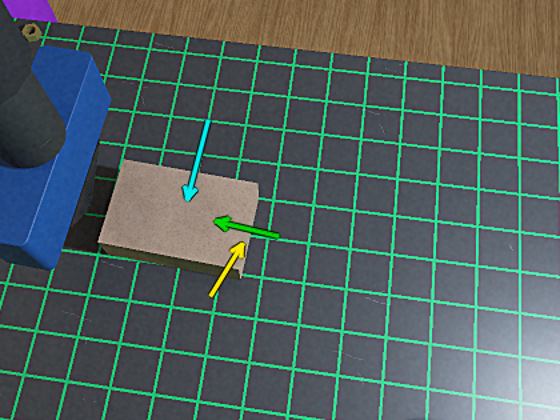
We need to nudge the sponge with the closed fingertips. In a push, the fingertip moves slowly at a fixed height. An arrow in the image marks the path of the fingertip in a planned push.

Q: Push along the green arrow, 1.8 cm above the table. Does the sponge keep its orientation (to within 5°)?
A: Yes
